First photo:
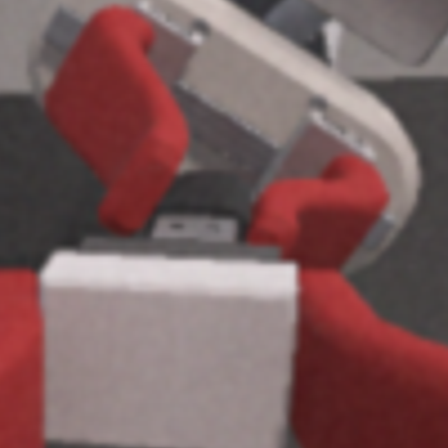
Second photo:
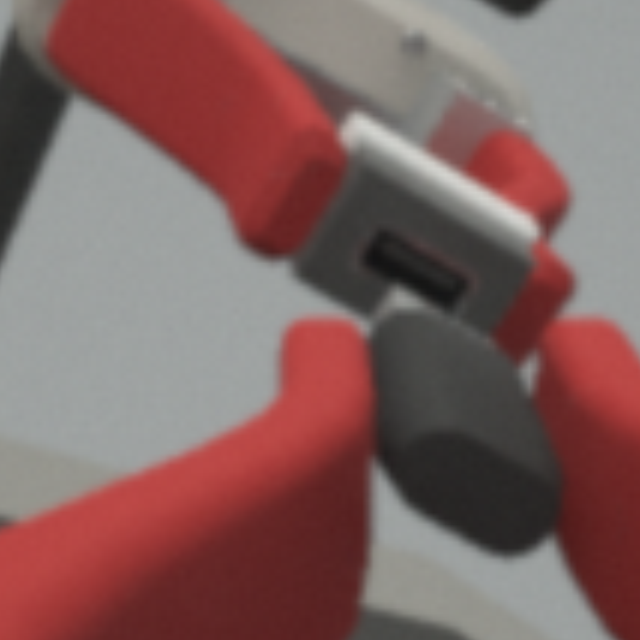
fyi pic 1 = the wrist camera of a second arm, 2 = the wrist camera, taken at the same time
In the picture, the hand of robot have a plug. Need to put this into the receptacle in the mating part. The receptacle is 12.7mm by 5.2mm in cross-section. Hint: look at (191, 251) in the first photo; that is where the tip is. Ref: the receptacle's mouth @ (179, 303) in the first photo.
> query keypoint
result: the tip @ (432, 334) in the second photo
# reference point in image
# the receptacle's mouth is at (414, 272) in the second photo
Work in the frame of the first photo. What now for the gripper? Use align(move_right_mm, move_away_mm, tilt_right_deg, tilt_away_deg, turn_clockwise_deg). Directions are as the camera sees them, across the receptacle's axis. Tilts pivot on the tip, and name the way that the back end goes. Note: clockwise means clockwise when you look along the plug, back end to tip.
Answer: align(0.0, 0.0, 0, 0, 0)
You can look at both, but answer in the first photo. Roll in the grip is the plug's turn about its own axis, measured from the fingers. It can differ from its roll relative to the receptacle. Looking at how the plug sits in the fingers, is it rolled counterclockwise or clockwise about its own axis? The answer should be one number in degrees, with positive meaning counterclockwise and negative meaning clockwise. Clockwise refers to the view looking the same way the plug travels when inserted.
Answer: -31
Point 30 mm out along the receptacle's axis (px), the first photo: (193, 243)
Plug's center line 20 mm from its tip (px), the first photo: (200, 219)
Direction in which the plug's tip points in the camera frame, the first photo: [-0.19, 0.31, -0.93]
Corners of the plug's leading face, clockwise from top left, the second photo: (394, 285), (495, 345), (470, 381), (369, 322)
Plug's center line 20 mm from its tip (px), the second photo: (450, 398)
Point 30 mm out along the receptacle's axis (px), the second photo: (436, 348)
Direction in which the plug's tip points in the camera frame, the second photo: [0.02, -0.31, 0.95]
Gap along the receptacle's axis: 25.1 mm
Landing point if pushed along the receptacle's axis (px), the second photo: (414, 271)
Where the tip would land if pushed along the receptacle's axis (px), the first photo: (179, 303)
